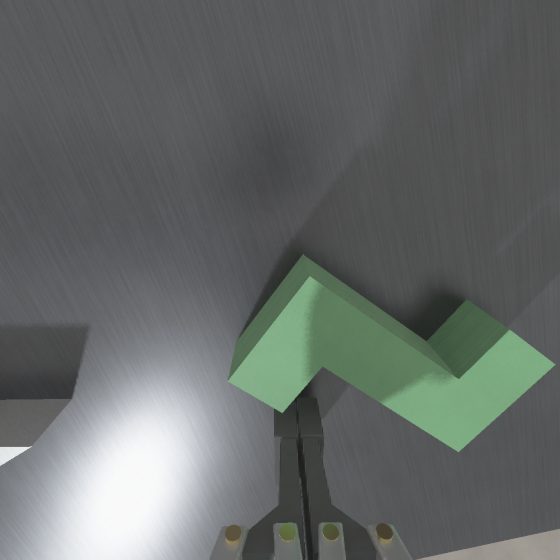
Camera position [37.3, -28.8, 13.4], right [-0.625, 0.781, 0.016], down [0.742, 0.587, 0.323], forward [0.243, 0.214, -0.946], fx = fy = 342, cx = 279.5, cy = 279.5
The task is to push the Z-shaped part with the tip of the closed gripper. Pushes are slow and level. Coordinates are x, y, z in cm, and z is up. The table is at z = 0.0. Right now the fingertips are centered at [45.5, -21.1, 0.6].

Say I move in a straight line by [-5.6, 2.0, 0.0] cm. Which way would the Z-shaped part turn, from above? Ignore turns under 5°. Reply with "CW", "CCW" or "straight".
CCW
